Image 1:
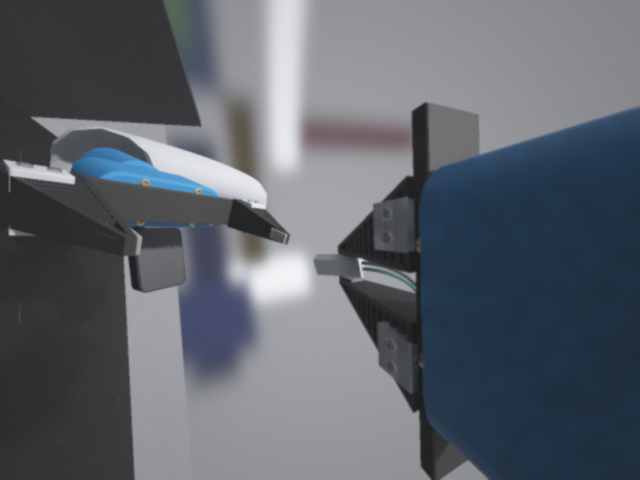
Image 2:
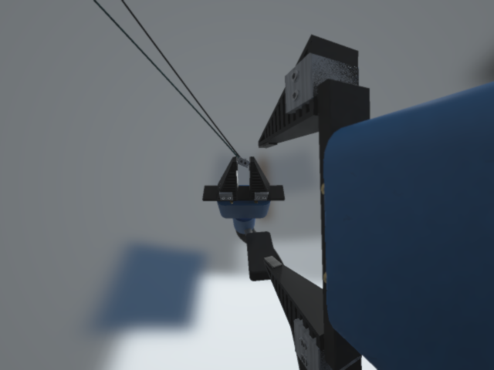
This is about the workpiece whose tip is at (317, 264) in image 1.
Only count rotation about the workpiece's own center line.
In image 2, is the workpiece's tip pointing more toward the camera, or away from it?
toward
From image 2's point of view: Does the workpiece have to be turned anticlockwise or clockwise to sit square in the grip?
anticlockwise
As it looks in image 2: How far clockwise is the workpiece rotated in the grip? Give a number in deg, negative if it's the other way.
24
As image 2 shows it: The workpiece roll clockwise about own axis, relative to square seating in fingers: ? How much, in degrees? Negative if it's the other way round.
24
